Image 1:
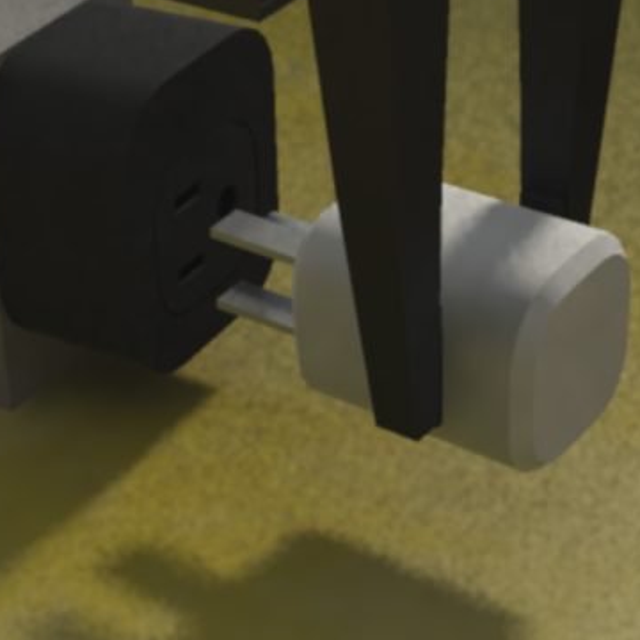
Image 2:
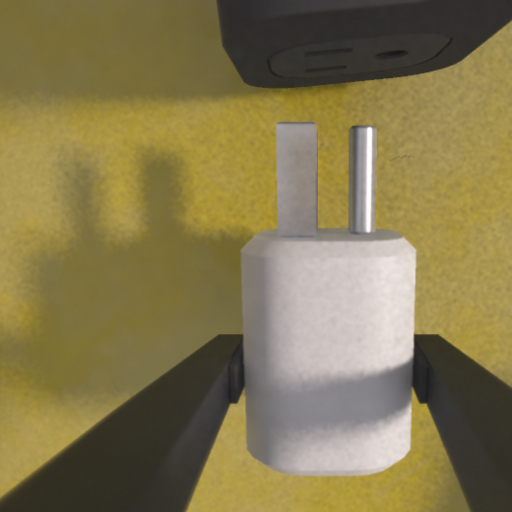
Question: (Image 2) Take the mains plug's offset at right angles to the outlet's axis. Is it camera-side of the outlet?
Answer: Yes.
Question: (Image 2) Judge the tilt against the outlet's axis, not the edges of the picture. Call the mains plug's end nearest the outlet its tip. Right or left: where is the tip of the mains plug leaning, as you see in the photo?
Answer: right
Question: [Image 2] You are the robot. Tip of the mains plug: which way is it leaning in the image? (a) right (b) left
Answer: a
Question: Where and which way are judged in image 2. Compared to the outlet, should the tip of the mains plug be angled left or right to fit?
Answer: Left.
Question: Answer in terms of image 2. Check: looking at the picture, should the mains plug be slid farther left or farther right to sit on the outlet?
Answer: Farther right
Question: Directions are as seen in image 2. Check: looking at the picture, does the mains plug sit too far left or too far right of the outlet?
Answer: Too far left
